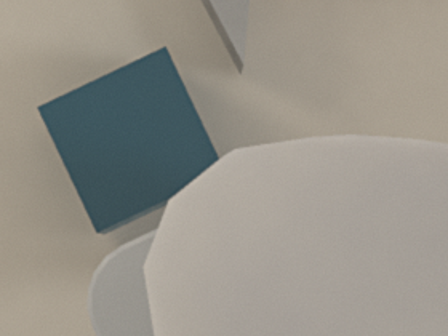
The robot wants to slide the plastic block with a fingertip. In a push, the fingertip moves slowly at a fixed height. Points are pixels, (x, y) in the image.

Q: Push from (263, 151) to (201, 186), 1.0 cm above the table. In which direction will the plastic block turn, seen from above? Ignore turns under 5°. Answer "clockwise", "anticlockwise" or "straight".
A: clockwise
